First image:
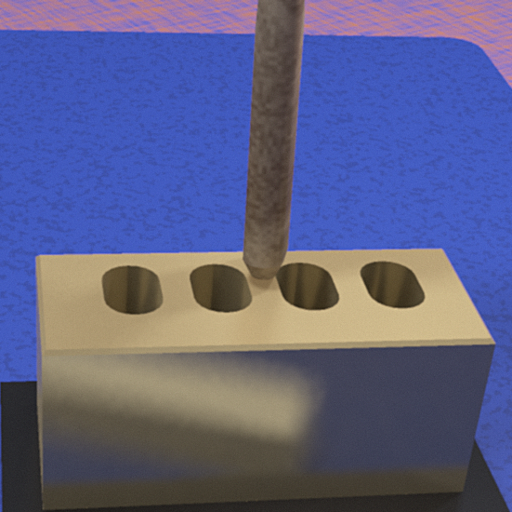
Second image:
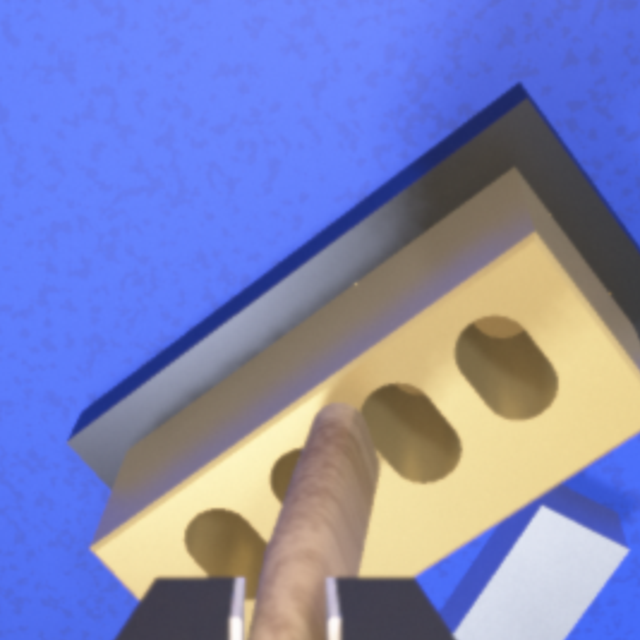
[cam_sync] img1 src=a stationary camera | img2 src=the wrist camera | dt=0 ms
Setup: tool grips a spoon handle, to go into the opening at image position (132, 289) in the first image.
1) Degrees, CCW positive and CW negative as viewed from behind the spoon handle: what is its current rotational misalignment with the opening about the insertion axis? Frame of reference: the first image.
-19°
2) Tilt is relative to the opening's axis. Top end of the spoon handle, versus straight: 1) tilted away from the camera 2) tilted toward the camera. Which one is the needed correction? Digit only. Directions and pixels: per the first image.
2
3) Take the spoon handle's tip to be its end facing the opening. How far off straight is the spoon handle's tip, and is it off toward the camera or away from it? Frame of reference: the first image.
6°, toward the camera
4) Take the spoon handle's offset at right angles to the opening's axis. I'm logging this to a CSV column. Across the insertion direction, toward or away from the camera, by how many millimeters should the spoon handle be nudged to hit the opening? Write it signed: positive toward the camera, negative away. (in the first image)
9.8
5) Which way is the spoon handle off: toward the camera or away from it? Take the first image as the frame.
Away from the camera, 9.8 mm.
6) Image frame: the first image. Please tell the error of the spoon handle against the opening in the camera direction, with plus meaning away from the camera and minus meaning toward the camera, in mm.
+9.8 mm
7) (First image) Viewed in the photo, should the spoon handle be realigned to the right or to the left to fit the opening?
Left
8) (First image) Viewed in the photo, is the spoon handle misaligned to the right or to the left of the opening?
Right
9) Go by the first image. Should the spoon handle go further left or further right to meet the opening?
left
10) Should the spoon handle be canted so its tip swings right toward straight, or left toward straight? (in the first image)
Left
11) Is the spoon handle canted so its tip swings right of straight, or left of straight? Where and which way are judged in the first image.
Right
